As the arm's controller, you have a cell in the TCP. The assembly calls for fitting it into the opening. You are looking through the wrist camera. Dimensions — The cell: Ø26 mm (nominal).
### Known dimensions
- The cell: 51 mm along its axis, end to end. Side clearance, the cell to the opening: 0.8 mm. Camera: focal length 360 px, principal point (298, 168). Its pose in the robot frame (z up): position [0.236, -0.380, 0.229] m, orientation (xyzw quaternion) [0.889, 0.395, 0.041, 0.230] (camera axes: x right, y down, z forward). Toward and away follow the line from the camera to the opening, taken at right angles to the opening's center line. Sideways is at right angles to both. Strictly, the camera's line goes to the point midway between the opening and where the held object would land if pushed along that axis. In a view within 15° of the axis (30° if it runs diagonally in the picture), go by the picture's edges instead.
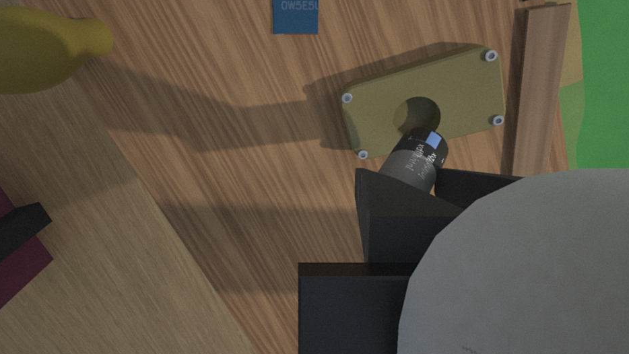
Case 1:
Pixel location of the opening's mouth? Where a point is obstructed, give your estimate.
(416, 119)

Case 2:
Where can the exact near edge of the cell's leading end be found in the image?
(413, 127)

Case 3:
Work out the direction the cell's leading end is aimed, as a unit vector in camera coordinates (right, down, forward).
[0.53, -0.58, 0.62]

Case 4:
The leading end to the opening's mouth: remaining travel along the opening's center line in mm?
27 mm

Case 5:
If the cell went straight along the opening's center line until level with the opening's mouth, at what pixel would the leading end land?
(414, 130)

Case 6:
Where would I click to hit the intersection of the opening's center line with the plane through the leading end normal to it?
(426, 135)

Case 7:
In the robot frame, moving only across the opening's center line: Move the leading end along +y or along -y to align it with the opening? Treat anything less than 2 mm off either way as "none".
+y

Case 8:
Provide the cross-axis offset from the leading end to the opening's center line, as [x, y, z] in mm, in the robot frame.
[-5.0, 5.0, 0.0]

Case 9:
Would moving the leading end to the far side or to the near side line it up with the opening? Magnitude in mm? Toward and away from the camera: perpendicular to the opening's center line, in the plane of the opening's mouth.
Near side, 6 mm

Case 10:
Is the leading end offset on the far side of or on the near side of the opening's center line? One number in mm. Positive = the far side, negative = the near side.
6

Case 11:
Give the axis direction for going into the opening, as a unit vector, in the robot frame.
[0.00, 0.00, -1.00]

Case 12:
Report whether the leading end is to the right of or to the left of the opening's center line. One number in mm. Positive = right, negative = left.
-4

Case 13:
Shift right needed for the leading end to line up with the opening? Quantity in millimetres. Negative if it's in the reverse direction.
4

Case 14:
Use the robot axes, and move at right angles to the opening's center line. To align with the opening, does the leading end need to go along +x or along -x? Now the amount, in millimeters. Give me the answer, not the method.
-x, 5 mm

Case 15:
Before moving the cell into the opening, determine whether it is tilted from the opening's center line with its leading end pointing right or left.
Right

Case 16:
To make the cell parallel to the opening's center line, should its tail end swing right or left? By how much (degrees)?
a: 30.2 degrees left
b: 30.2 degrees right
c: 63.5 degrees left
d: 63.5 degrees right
b

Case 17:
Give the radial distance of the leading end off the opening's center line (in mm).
7 mm
